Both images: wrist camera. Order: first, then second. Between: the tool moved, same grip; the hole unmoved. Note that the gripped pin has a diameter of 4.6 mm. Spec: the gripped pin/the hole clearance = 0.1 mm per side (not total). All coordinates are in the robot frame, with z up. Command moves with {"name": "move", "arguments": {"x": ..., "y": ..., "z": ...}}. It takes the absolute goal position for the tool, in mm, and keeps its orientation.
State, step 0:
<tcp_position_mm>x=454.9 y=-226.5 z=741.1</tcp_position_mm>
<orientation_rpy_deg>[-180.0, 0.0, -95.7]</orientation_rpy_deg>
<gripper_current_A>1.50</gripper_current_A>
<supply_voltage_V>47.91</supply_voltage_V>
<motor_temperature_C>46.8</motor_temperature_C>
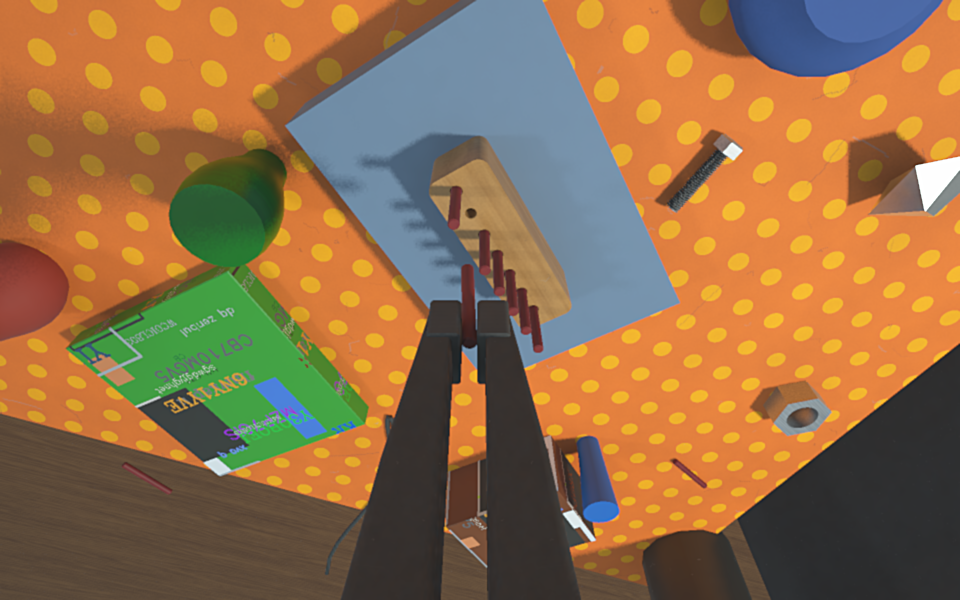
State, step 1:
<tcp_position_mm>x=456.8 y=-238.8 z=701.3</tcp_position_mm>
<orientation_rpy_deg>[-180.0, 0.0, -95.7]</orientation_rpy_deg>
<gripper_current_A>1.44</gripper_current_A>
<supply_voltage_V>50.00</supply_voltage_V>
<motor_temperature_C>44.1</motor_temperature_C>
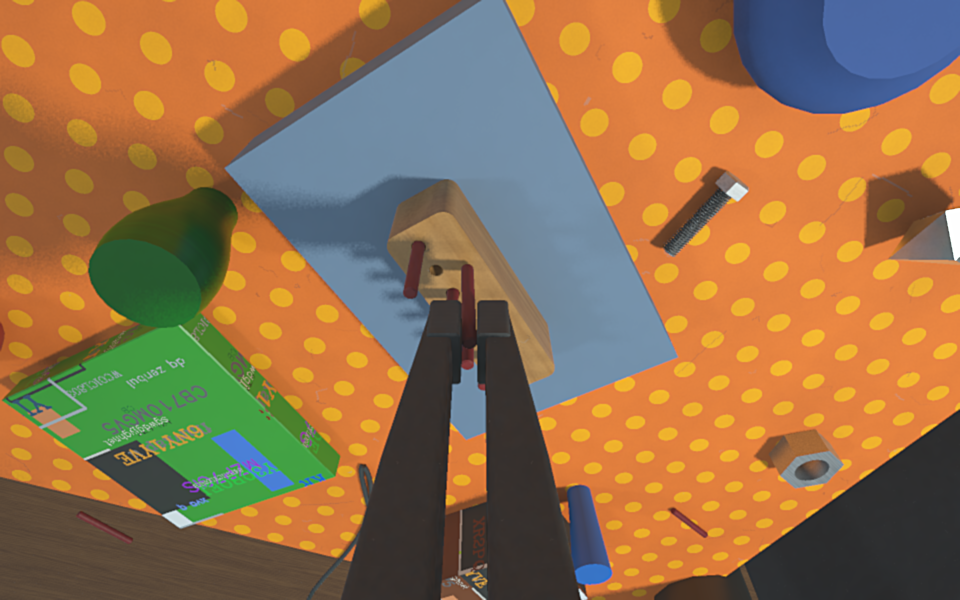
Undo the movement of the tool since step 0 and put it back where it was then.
{"name": "move", "arguments": {"x": 454.9, "y": -226.5, "z": 741.1}}
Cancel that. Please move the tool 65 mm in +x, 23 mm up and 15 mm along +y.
{"name": "move", "arguments": {"x": 521.8, "y": -223.8, "z": 724.3}}
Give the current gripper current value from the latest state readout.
1.44 A
